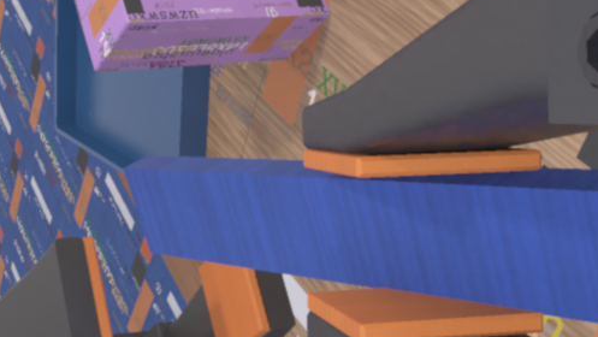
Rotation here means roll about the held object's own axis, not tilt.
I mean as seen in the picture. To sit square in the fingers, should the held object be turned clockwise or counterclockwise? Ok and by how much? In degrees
19.0 deg clockwise
